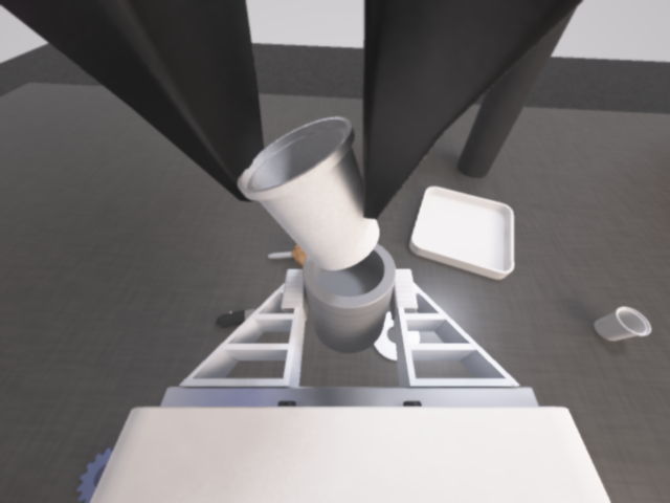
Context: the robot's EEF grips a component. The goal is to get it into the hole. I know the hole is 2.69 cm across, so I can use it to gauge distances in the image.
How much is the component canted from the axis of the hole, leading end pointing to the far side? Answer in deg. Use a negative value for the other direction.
1

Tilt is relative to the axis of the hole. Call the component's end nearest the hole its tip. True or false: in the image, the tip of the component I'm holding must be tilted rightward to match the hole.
False

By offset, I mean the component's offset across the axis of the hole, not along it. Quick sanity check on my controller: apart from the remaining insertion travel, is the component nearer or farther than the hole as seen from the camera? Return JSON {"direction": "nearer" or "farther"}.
{"direction": "nearer"}
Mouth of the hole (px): [349, 266]
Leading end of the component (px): [343, 240]
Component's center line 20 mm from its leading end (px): [314, 190]
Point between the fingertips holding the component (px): [311, 200]
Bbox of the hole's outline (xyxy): [313, 242, 384, 296]
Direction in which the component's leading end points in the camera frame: [0.37, 0.62, 0.69]
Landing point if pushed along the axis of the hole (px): [344, 271]
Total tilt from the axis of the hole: 22 degrees
